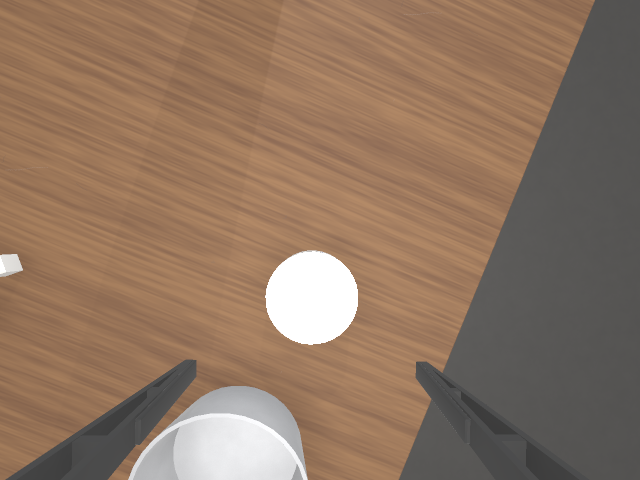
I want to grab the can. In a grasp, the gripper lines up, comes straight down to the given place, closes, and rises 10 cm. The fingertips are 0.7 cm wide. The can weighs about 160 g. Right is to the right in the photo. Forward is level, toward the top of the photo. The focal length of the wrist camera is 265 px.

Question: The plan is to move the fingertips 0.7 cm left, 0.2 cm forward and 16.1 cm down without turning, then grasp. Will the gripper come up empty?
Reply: Yes
